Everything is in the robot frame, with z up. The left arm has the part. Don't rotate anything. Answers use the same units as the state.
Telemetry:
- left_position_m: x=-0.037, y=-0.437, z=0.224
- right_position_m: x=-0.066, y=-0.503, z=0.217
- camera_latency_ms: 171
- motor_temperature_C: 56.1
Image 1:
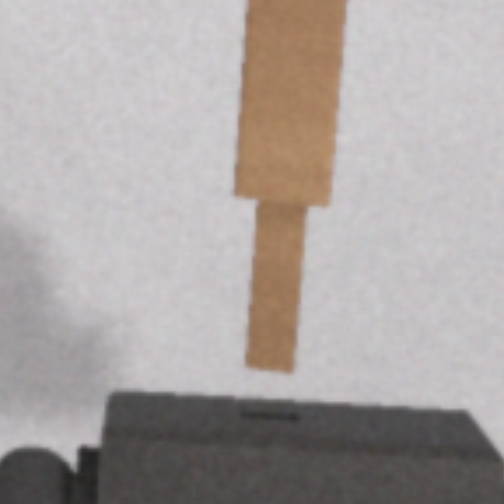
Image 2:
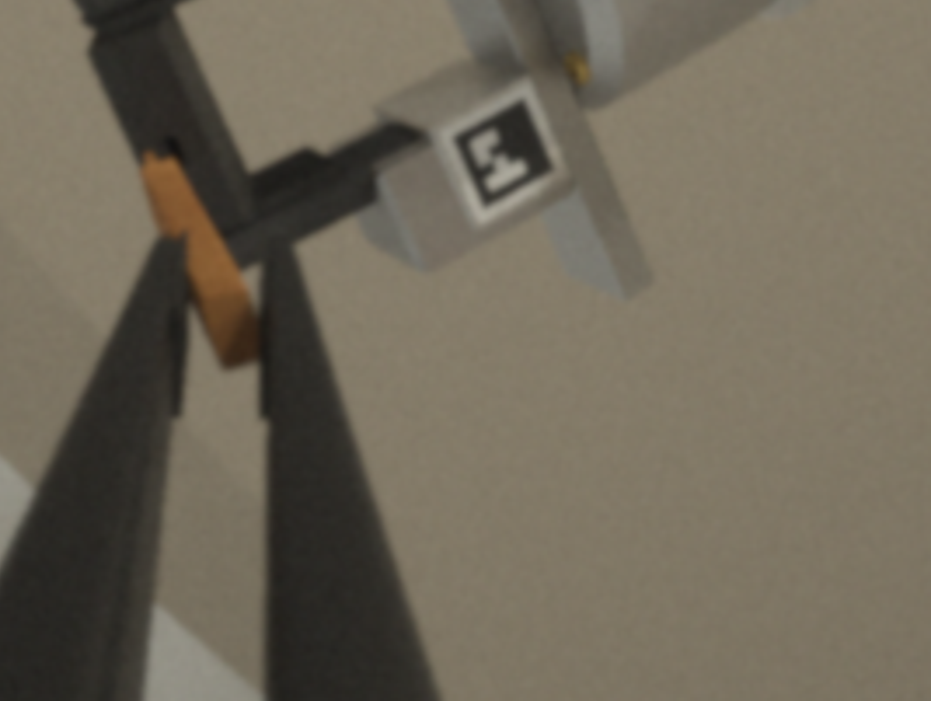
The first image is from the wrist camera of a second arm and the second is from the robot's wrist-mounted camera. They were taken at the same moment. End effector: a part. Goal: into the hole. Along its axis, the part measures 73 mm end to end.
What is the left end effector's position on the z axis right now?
0.224
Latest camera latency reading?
171 ms
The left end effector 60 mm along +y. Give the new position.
x=-0.037, y=-0.377, z=0.224
